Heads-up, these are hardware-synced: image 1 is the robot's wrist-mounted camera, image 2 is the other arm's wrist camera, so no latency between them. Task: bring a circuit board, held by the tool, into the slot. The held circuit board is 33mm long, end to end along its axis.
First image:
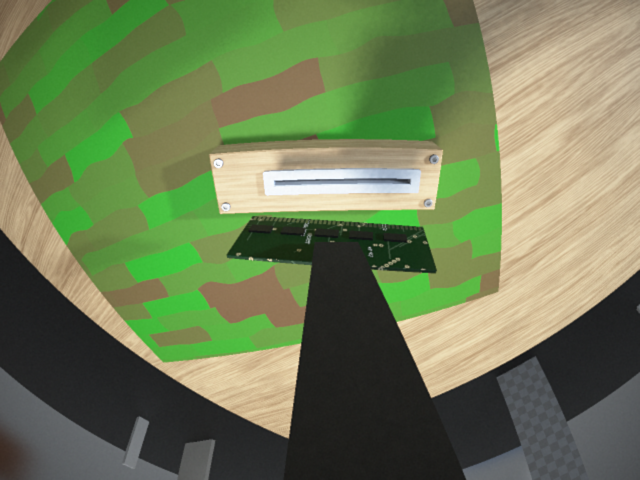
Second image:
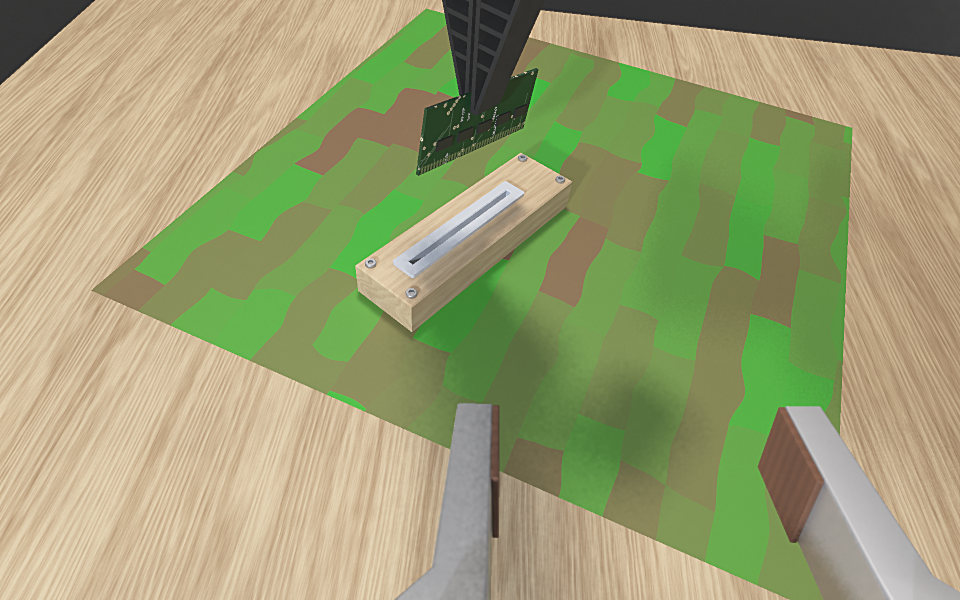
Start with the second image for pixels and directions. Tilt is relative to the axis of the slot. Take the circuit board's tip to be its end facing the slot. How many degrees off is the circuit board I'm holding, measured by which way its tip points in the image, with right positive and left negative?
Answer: -6°
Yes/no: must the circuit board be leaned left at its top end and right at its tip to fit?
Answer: yes
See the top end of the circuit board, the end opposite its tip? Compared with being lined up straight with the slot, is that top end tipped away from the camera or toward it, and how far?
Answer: Away from the camera, 5 degrees.
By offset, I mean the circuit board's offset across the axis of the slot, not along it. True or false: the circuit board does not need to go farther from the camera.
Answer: True
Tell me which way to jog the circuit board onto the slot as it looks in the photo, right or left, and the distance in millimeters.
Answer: Left, 2.6 millimeters
